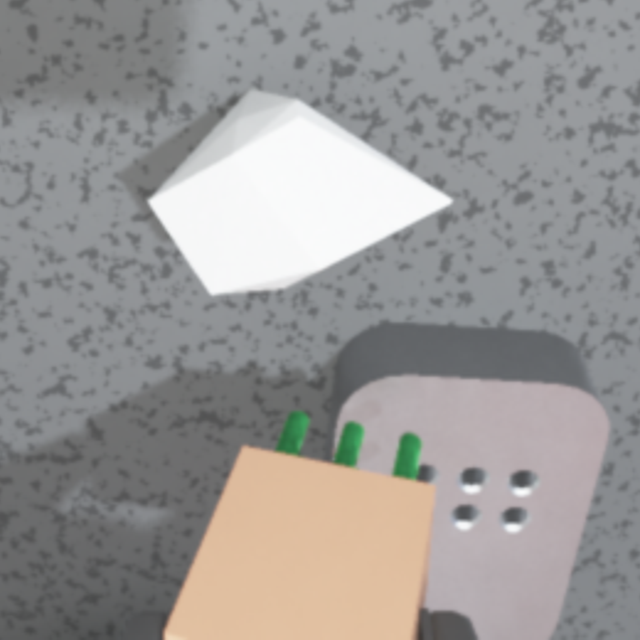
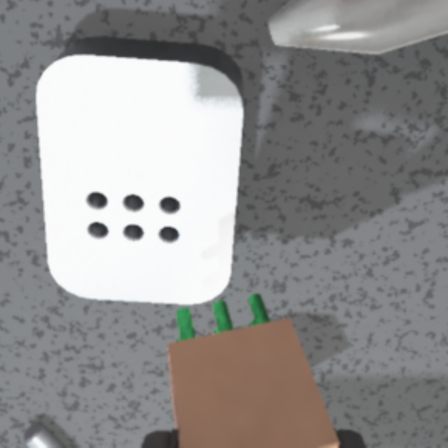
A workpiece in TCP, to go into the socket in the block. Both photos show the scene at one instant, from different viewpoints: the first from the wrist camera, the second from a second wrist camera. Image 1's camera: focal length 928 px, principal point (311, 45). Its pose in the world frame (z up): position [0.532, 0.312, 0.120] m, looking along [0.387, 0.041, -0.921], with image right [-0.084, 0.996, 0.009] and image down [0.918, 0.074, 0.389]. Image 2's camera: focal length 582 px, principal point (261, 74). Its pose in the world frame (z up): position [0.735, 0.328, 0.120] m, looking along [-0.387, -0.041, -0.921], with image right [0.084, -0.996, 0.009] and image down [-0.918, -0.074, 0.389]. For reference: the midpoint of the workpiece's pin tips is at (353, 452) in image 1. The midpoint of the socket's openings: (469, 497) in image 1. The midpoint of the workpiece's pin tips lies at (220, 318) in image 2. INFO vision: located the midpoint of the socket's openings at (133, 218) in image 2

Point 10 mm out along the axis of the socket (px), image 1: (480, 554)
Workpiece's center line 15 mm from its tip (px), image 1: (328, 540)
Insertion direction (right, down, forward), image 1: [-0.01, -0.39, 0.92]
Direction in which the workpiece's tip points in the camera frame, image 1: [0.24, -0.35, 0.91]
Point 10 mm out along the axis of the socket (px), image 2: (124, 247)
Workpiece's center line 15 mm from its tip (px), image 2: (235, 377)
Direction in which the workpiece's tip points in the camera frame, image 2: [-0.26, -0.41, 0.88]
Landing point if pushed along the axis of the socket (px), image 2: (222, 287)
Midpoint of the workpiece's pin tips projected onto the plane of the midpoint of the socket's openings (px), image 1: (349, 401)
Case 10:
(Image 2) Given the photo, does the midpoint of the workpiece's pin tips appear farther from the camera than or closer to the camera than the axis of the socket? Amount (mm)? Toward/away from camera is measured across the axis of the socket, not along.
15.9 mm farther
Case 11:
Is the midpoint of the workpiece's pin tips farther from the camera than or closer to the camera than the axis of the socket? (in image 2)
Farther
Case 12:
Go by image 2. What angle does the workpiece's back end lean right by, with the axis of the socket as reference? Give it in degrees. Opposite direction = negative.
15
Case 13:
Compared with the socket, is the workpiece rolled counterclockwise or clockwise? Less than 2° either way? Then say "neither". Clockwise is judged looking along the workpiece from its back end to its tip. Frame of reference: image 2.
Counterclockwise
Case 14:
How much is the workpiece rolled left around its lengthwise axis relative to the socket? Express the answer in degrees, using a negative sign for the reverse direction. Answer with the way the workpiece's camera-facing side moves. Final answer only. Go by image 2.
4
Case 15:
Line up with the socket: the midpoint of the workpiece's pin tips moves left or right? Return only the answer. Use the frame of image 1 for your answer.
Right
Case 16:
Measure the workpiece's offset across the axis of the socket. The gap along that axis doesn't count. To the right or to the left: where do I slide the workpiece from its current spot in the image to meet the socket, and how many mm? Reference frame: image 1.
To the right, 16.3 mm
